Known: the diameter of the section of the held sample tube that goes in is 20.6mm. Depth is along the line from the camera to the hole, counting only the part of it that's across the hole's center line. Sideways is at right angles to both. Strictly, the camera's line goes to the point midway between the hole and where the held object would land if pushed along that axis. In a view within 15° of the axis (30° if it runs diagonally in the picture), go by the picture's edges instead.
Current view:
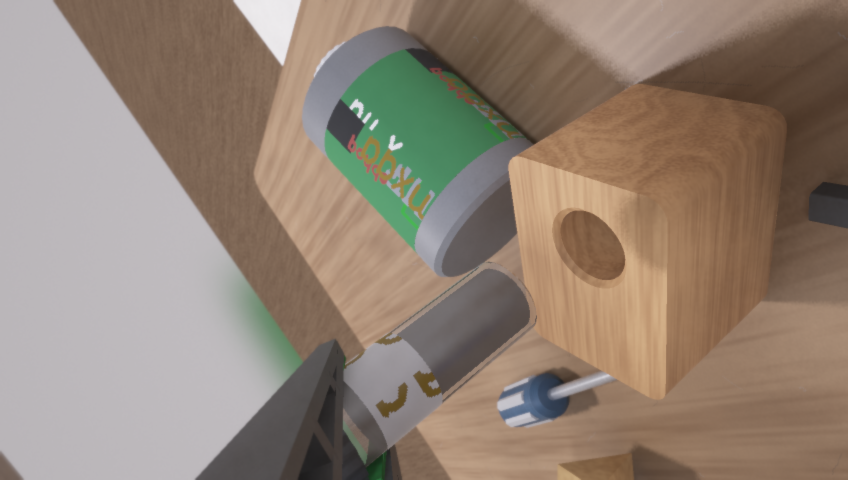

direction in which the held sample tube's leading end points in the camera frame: [0.75, -0.51, 0.42]
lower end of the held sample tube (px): [508, 294]
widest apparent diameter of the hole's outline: 81 px
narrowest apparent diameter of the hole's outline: 50 px

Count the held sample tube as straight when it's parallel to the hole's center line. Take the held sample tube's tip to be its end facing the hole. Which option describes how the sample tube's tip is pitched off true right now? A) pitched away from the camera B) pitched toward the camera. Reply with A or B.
B

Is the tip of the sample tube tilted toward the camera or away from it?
toward
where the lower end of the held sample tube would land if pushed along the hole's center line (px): [576, 244]
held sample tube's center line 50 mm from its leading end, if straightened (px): [349, 411]
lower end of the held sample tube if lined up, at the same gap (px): [519, 299]
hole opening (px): [587, 248]

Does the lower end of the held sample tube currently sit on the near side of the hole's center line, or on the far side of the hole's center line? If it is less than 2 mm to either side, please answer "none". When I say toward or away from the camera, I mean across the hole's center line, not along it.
far side

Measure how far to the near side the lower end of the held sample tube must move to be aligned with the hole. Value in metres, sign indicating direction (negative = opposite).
0.0027
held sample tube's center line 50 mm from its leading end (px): [352, 417]
